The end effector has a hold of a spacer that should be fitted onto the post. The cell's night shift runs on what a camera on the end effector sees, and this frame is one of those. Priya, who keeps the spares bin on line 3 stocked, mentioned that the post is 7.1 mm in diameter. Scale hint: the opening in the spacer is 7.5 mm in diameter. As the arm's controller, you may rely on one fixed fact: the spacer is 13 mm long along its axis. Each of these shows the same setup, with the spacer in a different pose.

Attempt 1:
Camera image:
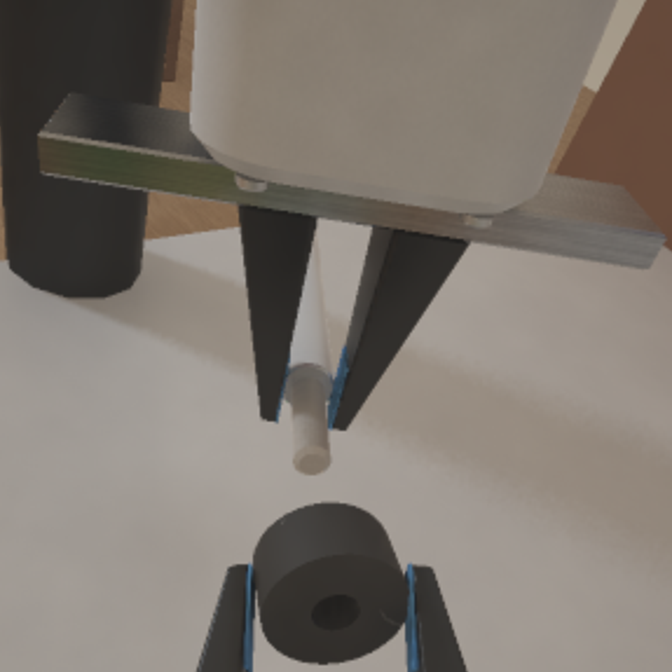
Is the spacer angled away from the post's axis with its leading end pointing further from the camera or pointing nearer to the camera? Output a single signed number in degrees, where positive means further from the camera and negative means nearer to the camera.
5

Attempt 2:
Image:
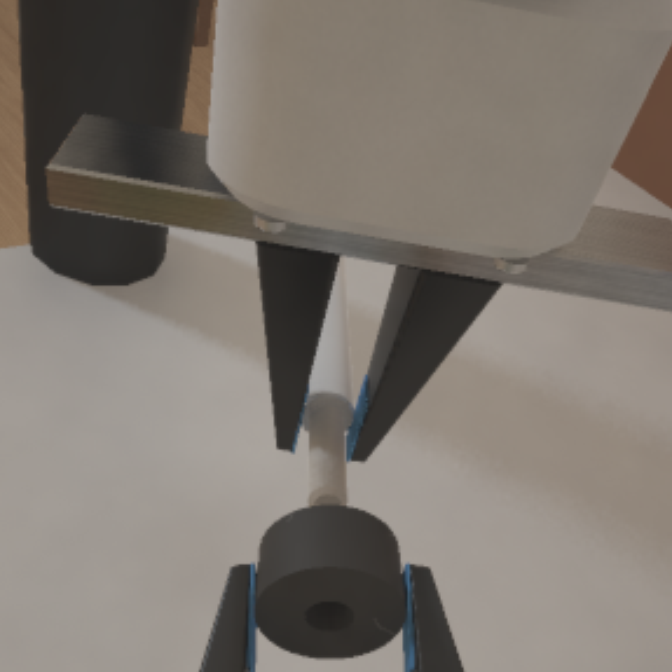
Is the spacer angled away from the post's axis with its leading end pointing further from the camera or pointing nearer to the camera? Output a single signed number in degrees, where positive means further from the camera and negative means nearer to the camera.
0

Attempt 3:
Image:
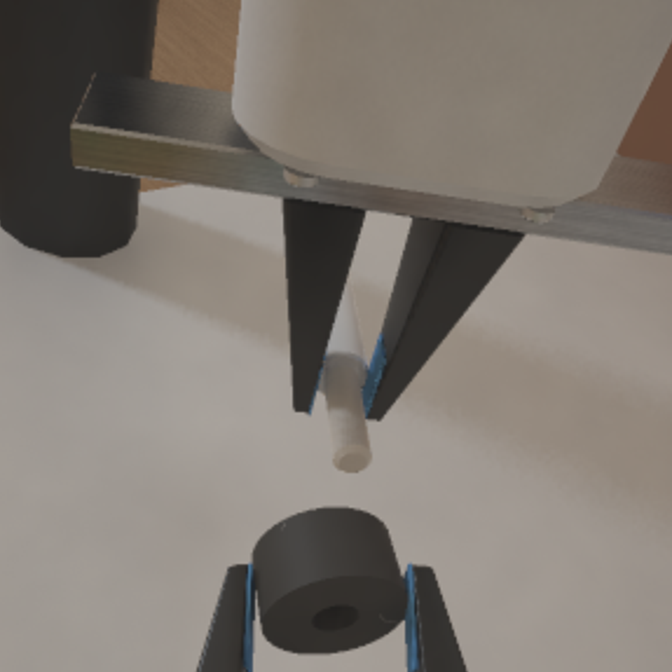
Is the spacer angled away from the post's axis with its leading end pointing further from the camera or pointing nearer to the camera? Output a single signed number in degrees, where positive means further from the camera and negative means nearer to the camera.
-5

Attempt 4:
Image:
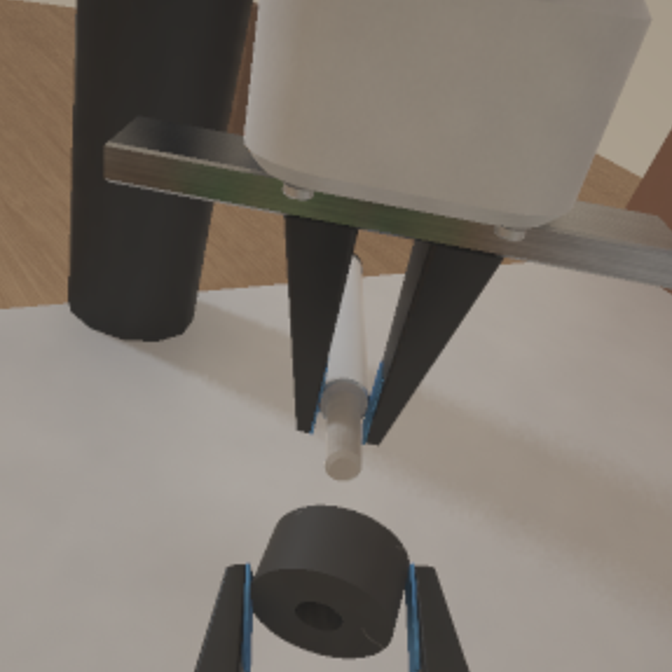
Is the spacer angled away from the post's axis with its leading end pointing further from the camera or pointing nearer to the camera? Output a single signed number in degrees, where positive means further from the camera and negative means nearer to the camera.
-11

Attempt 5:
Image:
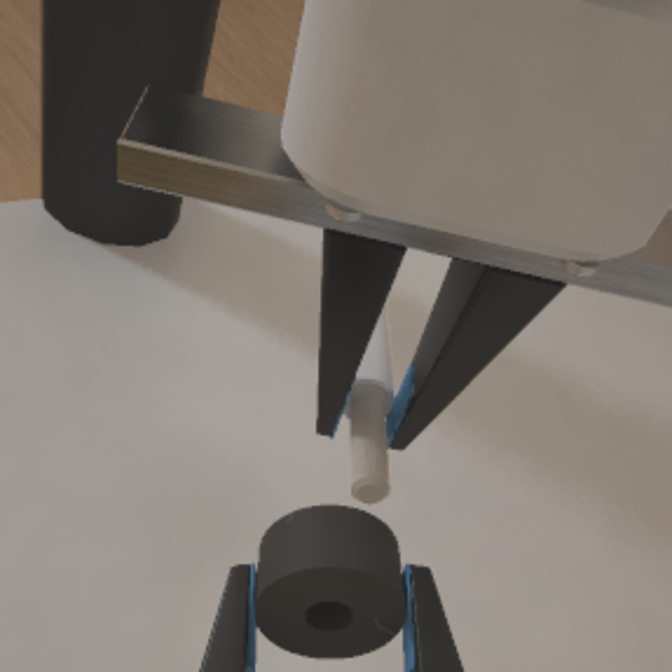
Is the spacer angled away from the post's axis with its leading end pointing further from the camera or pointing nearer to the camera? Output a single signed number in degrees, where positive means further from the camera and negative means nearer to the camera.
3

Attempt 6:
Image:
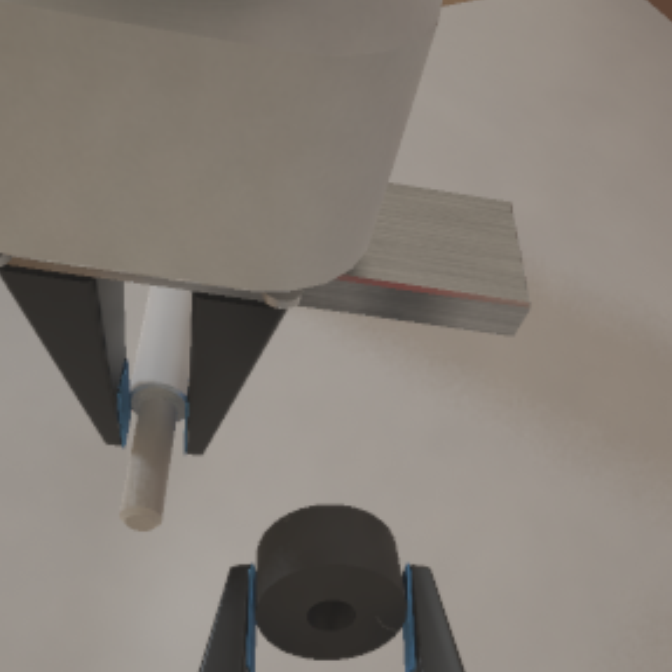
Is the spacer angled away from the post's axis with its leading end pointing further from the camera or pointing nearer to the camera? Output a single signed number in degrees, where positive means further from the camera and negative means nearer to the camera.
14

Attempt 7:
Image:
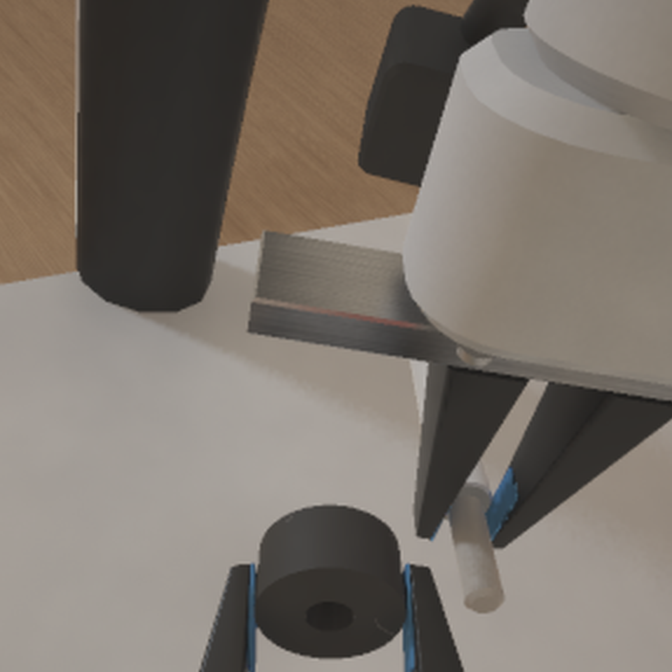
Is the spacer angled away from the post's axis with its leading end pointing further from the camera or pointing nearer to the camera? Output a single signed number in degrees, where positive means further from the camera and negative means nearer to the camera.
0
